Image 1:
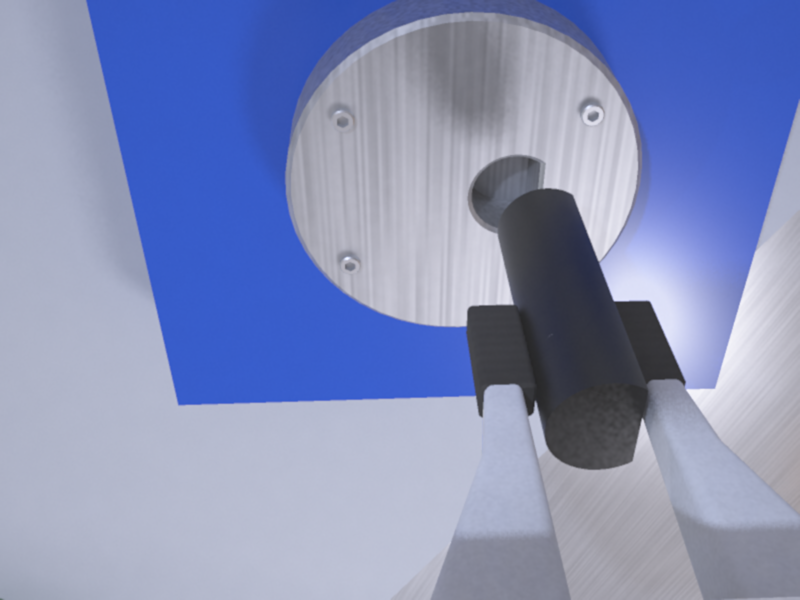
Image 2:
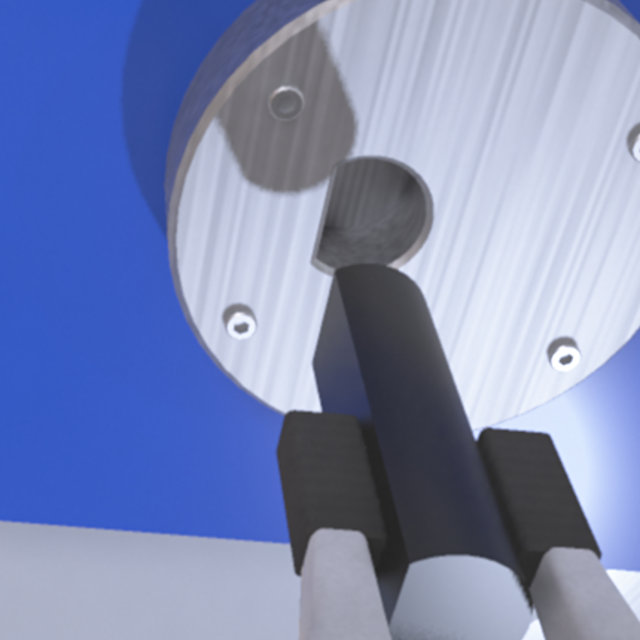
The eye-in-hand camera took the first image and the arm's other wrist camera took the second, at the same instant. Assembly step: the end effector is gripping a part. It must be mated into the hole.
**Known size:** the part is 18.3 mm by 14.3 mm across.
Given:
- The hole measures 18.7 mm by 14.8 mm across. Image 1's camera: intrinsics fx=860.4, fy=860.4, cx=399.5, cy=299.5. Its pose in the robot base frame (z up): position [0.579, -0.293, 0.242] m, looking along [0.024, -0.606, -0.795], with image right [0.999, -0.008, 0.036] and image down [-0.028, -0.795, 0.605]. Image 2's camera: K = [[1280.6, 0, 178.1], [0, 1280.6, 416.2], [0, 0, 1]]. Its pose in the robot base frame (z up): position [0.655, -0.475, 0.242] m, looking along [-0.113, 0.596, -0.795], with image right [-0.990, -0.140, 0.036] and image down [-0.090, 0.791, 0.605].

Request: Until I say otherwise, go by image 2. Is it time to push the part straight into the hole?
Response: Not yet. Shift the part 4 mm to the right and 3 mm nearer to the camera. Then slide it straight in.
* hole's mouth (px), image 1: (513, 196)
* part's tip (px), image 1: (542, 228)
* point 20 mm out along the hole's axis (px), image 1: (527, 246)
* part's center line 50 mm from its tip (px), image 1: (597, 403)
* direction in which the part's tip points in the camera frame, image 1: [-0.04, -0.61, 0.80]
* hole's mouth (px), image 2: (363, 220)
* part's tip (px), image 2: (360, 321)
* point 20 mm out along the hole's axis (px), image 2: (386, 292)
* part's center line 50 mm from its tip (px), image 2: (432, 584)
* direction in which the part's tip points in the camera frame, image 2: [-0.04, -0.61, 0.80]
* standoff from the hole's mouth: 20 mm
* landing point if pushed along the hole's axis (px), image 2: (339, 245)
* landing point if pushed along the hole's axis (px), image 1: (527, 177)
